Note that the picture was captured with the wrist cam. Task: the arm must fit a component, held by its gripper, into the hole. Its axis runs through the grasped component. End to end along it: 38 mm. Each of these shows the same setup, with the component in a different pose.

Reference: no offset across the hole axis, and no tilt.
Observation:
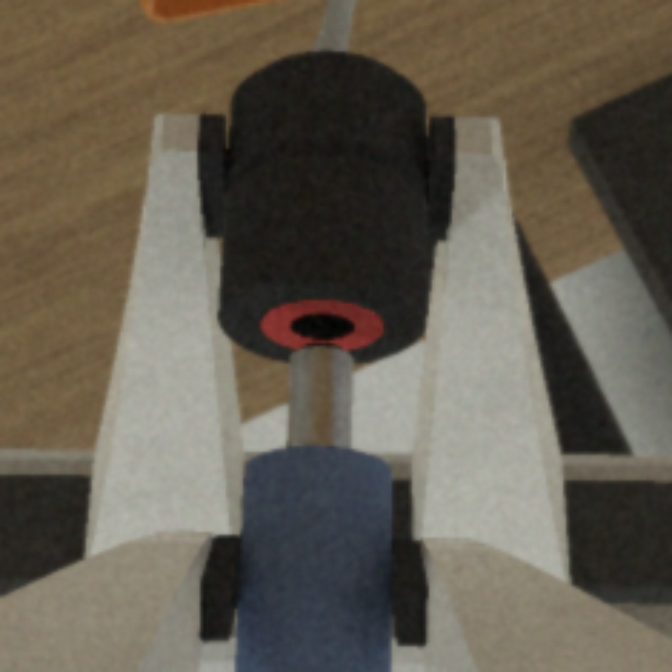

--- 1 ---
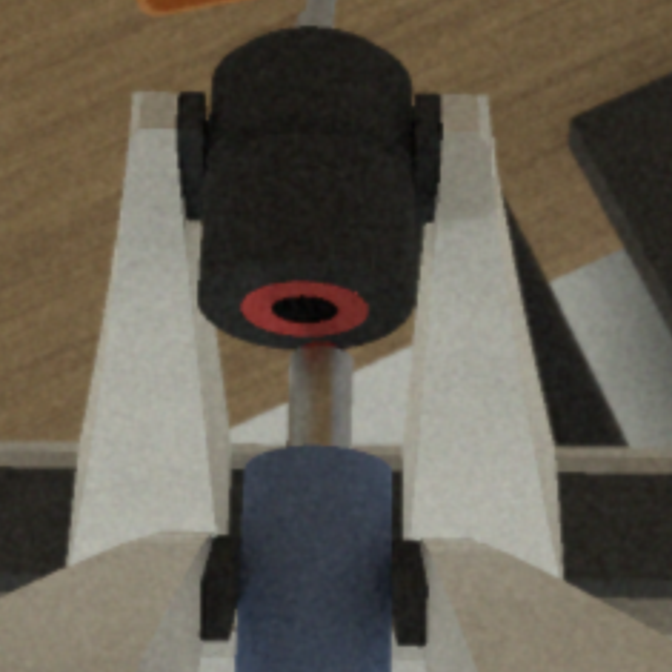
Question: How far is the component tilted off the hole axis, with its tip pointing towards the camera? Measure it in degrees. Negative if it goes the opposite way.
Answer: 0

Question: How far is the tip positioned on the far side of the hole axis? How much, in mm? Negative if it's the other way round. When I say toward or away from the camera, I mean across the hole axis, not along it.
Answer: 4.7

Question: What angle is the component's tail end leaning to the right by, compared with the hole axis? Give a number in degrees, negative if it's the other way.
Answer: 0

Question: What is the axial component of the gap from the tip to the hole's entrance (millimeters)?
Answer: 1.7 mm
